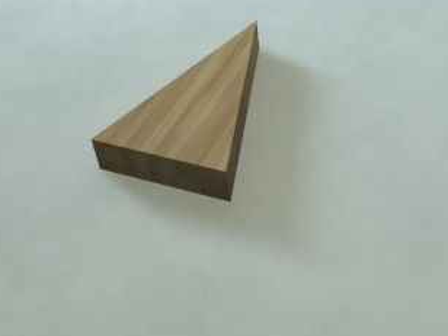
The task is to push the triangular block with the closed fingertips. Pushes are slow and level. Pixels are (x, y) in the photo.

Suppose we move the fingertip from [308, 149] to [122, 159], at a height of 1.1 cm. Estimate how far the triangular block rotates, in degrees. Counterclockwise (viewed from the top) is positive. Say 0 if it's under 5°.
-54
